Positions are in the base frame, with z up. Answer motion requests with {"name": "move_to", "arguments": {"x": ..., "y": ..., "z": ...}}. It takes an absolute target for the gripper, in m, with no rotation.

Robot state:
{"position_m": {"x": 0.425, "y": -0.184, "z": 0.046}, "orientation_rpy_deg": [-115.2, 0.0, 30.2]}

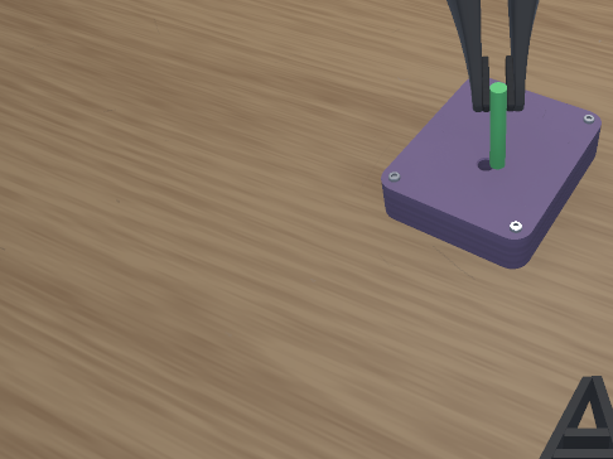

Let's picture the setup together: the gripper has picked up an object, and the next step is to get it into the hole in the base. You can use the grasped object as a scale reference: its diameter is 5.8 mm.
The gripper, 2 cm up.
{"name": "move_to", "arguments": {"x": 0.425, "y": -0.184, "z": 0.066}}
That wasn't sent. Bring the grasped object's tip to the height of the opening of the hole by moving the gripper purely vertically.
{"name": "move_to", "arguments": {"x": 0.425, "y": -0.184, "z": 0.044}}
